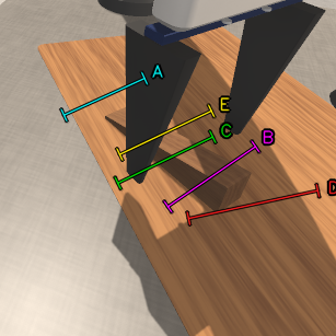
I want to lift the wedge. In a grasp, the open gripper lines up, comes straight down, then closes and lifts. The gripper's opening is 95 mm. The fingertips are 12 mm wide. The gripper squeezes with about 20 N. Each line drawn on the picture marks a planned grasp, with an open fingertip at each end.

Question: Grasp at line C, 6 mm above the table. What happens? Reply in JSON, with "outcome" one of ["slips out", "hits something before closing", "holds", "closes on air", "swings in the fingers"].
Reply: {"outcome": "holds"}
